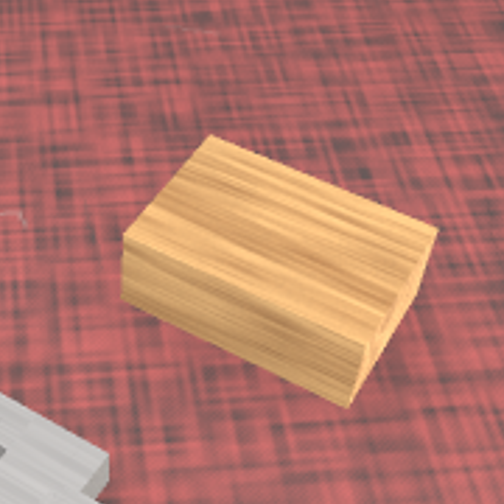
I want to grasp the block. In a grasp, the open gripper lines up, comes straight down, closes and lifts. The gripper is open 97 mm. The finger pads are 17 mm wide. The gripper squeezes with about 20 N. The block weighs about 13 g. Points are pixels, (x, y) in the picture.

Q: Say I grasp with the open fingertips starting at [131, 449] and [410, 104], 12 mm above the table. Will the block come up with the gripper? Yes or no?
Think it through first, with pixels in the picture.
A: Way in: clear.
The fingers overlap it by 5 mm from their tips.
Width at the pads: 29 mm
Once gripped, the pads press on it head-on.
Weight: about 13 g
Center of mass: [275, 265], 2 mm horizontally from the middle of where it's gripped
The pads can hold that.
Answer: Yes
